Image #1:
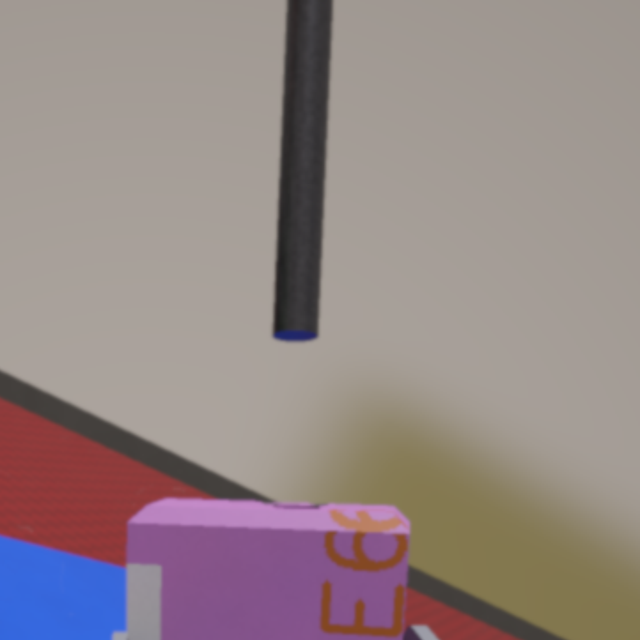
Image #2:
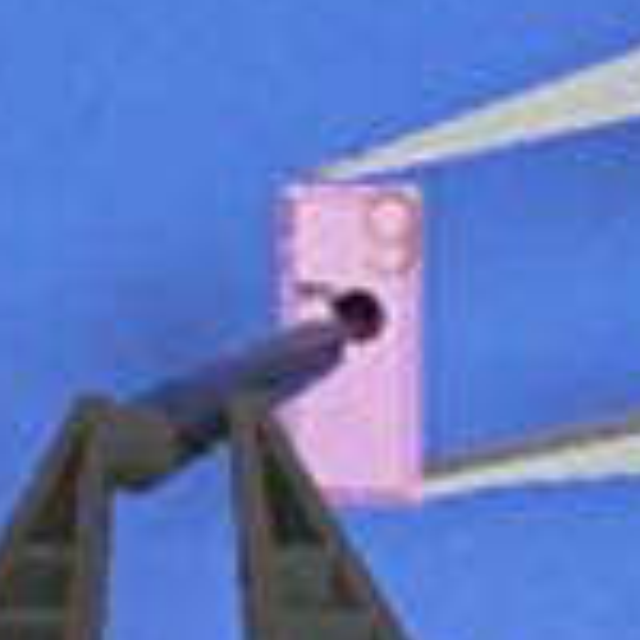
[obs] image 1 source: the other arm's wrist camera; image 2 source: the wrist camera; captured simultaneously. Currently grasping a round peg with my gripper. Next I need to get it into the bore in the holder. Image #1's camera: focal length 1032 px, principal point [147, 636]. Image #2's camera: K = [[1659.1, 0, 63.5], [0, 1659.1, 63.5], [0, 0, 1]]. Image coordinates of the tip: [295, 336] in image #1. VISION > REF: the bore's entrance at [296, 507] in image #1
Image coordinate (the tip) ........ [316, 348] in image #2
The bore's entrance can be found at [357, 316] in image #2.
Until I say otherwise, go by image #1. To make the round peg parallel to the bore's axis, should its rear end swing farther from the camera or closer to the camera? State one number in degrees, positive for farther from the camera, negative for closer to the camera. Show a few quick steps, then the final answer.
If it were straight, the round peg would be seen about 94° from end-on
It's seen about 104° from end-on
Its rear end leans 104 - 94 = 10° farther from the camera, so its tip points closer to the camera
Answer: -10
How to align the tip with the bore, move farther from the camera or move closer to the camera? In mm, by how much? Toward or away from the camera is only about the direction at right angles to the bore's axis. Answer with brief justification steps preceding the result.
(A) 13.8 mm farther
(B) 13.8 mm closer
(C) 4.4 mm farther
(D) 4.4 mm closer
Tip at [295, 336], bore at [296, 507]
Gap along the axis ≈ 24.2 mm
Pushed straight in, it lands at [288, 504]
Its miss has a component of 2.6 px farther from the camera
Scale that way ≈ 0.59 px/mm
Offset = 2.6 / 0.59 = 4.4 mm
Answer: D
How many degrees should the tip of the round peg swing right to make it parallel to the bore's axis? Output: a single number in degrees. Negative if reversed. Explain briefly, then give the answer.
Tip at [295, 336]
30 mm back along its center line: [304, 125]
If it were straight, that would be at [304, 111]
The difference has a component of 0.1 px right
At about 7.19 px/mm, that's 0.1 / 7.19 = 0.0 mm
Its rear end leans asin(0.0 / 30) = 0° that way
Answer: 0
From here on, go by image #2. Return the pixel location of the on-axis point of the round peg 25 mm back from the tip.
[264, 377]
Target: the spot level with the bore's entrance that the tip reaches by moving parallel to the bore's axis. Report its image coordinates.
[322, 328]
